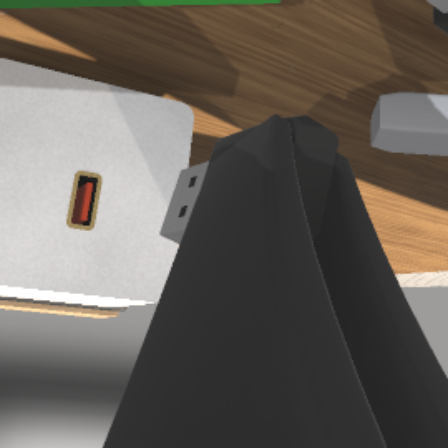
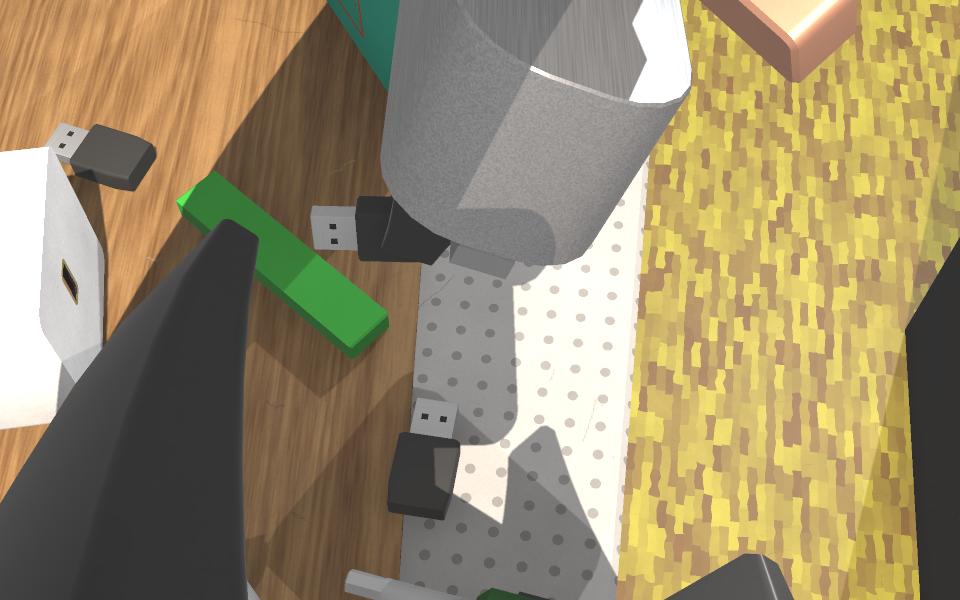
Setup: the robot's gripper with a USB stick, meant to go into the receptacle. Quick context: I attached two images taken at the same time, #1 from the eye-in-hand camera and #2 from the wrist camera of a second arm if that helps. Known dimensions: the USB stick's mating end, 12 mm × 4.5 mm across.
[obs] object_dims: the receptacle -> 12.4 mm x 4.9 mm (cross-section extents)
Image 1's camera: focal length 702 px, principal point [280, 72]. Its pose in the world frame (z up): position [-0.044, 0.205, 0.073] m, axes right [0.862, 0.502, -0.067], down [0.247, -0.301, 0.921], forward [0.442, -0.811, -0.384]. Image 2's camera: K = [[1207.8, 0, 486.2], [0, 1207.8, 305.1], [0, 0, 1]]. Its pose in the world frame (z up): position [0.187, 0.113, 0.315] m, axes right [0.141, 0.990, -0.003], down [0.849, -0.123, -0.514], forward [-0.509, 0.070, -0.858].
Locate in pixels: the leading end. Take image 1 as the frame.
[180, 206]

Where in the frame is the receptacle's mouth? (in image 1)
[84, 200]

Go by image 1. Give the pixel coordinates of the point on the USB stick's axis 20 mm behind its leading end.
[251, 188]

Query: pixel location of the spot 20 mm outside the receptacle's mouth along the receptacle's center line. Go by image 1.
[108, 186]

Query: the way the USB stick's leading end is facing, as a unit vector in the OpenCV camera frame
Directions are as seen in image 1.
[-0.64, 0.27, 0.72]

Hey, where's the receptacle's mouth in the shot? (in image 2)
[69, 282]

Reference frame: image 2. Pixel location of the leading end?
[313, 227]

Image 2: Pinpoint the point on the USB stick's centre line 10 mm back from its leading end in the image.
[350, 228]

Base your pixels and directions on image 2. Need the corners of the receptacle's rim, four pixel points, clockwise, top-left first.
[63, 262], [77, 286], [76, 301], [62, 277]

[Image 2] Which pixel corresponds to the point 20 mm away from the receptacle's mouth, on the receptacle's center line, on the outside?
[144, 273]

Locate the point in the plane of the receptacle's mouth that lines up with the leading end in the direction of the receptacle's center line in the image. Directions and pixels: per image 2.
[56, 258]

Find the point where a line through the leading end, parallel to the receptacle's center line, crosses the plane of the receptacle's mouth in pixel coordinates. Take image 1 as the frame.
[75, 246]

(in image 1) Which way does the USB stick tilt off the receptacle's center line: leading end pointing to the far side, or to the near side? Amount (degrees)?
8 deg to the near side

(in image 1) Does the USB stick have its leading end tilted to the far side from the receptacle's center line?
No

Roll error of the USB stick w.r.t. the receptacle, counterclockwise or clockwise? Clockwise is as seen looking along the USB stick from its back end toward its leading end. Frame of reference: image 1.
Clockwise

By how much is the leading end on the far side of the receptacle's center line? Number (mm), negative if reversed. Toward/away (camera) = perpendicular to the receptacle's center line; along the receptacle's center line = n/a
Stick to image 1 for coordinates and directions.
-6.7

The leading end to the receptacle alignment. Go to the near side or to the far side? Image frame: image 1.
Far side

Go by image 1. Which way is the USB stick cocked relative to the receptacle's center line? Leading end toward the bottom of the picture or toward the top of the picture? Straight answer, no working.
Up

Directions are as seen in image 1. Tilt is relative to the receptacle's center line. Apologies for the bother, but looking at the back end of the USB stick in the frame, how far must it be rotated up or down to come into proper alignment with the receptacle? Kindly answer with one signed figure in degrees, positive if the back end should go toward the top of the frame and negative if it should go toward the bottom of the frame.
+5°
